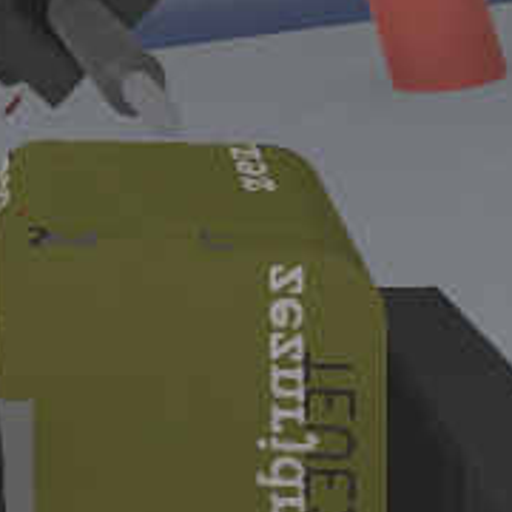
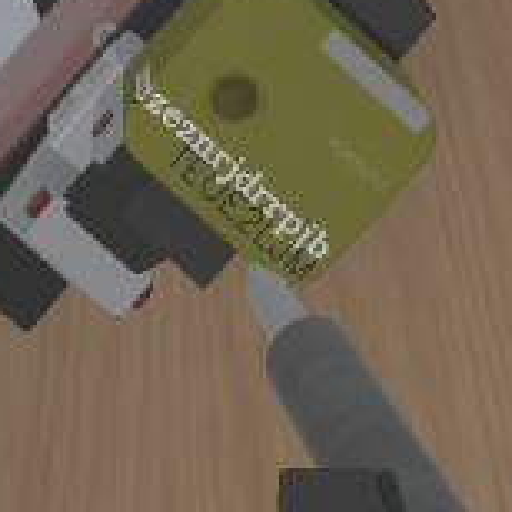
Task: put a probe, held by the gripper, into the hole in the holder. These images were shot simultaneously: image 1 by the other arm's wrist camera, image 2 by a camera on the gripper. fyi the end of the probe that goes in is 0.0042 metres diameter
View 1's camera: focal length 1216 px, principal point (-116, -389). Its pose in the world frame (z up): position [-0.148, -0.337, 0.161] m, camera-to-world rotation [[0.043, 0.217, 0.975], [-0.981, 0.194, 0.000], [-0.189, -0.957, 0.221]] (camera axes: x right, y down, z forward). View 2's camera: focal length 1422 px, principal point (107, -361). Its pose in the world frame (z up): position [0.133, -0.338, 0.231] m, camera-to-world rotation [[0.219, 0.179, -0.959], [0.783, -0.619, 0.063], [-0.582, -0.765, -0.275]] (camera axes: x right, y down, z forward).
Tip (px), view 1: (178, 135)
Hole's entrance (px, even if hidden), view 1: (163, 242)
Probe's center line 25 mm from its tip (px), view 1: (124, 71)
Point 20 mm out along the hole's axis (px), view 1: (137, 136)
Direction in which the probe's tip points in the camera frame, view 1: [0.05, -0.09, -0.99]
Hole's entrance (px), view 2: (235, 102)
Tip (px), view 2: (250, 265)
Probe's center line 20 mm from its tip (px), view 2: (310, 362)
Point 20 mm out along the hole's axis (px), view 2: (249, 166)
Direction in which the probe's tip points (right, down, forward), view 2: [-0.18, -0.02, 0.98]
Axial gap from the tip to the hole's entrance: 0.0290 m
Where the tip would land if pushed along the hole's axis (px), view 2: (230, 156)
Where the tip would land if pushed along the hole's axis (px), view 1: (227, 289)
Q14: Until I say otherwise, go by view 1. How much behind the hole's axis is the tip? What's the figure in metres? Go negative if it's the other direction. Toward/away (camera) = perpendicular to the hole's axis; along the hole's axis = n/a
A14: 0.0055
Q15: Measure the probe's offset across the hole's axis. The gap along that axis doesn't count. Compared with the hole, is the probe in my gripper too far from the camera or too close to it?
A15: It's too far from the camera.
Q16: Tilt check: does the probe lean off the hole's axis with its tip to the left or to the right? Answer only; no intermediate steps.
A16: Right
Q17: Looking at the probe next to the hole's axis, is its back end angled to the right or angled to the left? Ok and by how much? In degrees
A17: 10° left
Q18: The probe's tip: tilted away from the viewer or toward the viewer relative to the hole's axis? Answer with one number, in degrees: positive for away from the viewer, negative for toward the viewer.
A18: -6
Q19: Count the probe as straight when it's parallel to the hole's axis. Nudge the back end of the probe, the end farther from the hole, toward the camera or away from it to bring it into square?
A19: Toward the camera
